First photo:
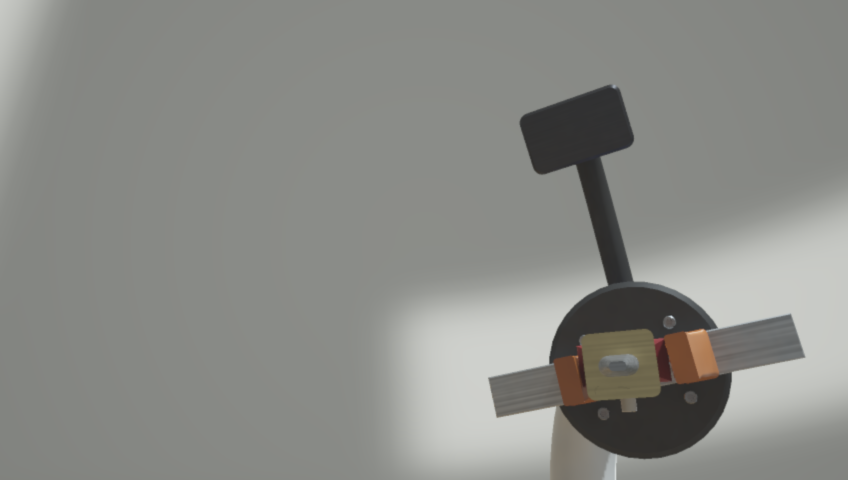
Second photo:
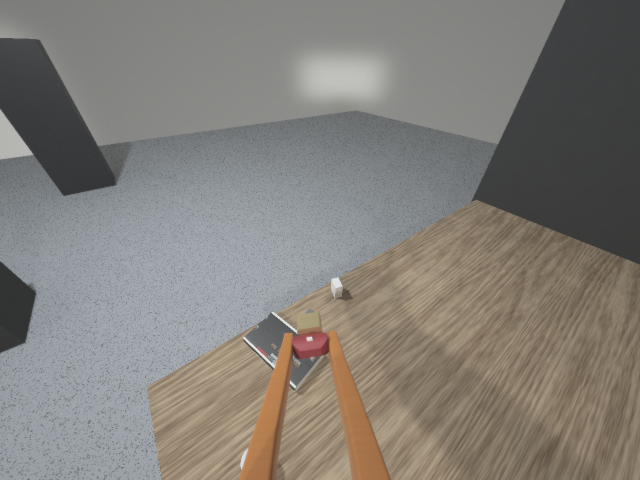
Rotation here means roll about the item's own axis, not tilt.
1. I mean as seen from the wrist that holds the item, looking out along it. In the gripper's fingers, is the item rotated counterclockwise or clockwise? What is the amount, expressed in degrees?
counterclockwise, 7°
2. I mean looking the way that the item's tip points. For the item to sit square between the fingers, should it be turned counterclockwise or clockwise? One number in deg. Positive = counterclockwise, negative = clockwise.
-7
